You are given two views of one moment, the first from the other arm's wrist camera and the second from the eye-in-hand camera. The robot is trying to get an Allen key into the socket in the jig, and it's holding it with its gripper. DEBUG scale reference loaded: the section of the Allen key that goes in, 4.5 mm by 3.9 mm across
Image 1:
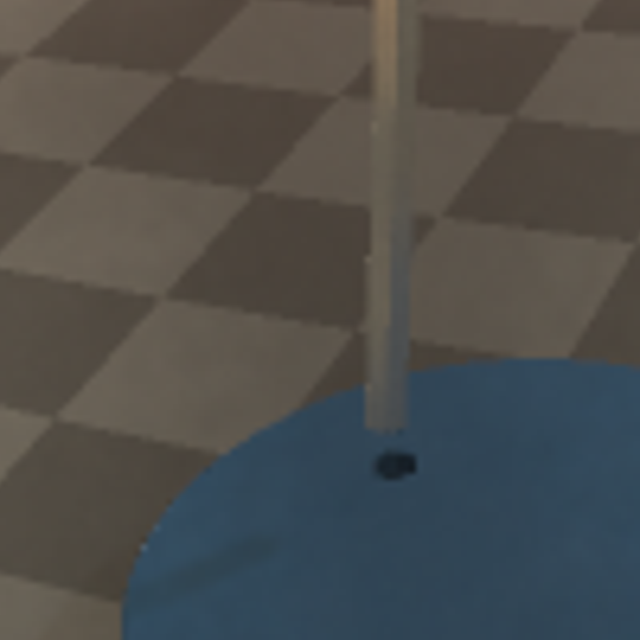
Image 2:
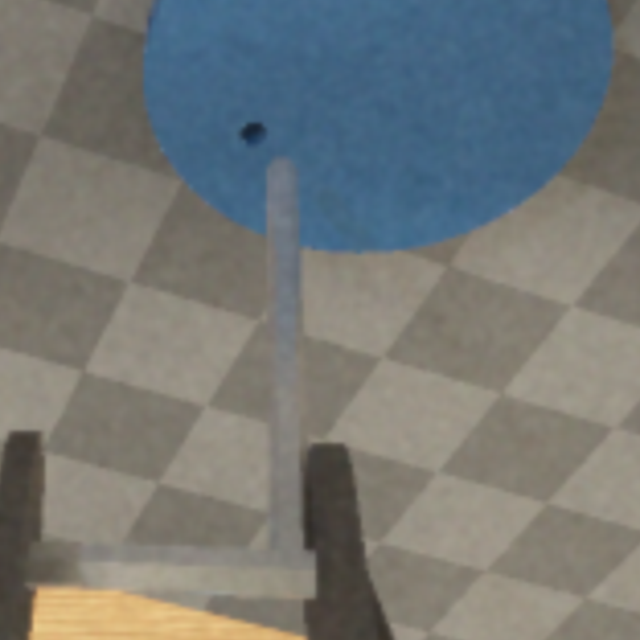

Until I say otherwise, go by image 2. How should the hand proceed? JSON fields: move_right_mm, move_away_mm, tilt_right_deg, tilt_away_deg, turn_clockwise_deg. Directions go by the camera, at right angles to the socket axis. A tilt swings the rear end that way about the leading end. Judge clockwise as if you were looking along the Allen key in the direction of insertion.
{"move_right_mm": -4.1, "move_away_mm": -0.3, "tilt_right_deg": 2, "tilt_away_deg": 7, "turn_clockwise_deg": 2}
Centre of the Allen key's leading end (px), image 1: (385, 423)
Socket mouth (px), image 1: (394, 464)
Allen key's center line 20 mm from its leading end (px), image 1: (390, 248)
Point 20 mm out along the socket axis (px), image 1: (373, 304)
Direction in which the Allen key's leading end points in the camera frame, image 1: [-0.02, 0.94, 0.35]
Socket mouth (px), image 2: (253, 134)
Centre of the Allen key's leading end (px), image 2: (281, 167)
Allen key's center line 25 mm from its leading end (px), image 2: (284, 266)
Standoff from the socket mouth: 8.4 mm
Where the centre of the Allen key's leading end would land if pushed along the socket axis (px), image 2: (278, 134)
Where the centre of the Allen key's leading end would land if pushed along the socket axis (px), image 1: (393, 489)
